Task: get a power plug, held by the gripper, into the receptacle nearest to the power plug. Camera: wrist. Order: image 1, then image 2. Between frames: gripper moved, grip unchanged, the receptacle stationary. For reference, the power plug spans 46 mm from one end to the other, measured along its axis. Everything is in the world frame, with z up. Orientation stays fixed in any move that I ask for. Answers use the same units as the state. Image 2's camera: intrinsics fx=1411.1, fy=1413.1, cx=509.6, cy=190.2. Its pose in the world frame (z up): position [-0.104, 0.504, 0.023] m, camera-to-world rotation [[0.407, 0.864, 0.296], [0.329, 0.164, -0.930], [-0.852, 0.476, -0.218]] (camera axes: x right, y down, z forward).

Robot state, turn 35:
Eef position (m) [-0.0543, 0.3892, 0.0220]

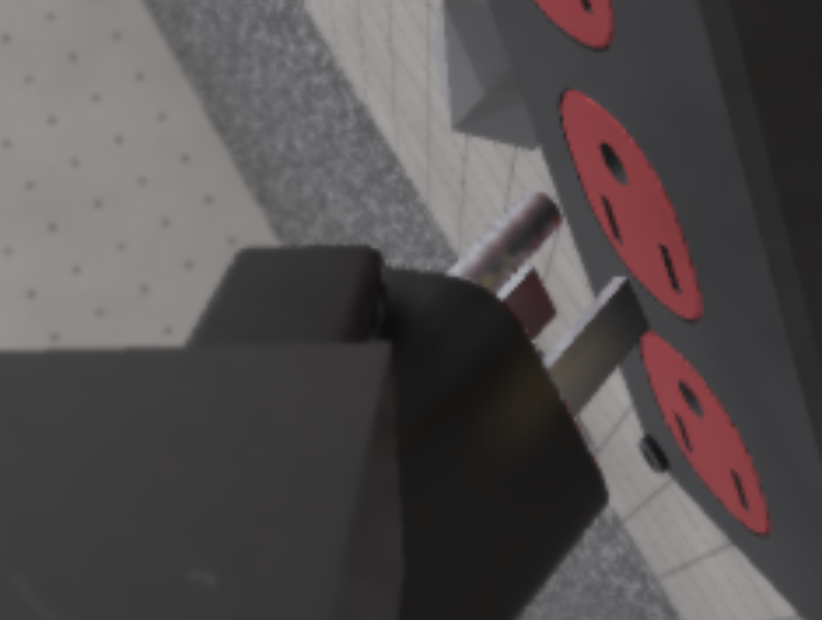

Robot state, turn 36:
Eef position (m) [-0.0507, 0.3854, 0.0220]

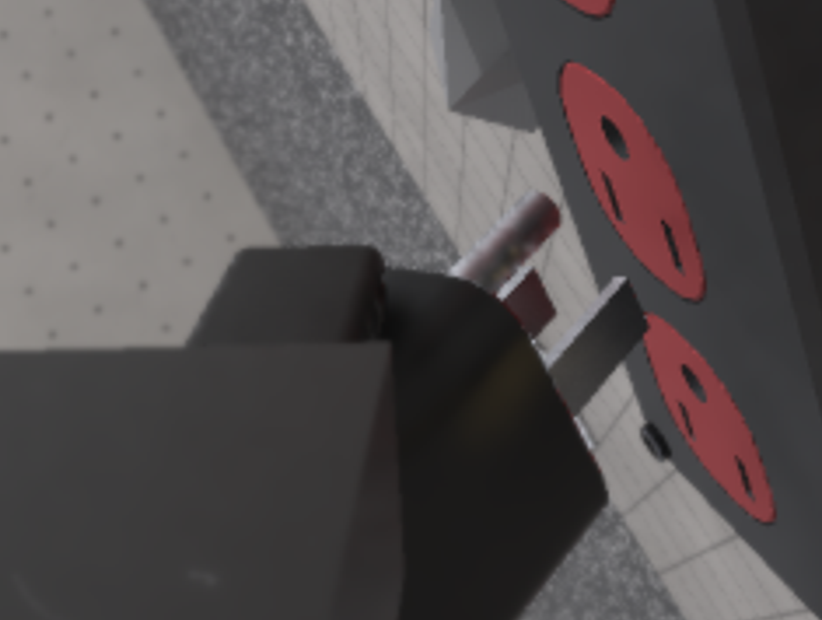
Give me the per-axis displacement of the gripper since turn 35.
[0.0036, -0.0038, 0.0000]
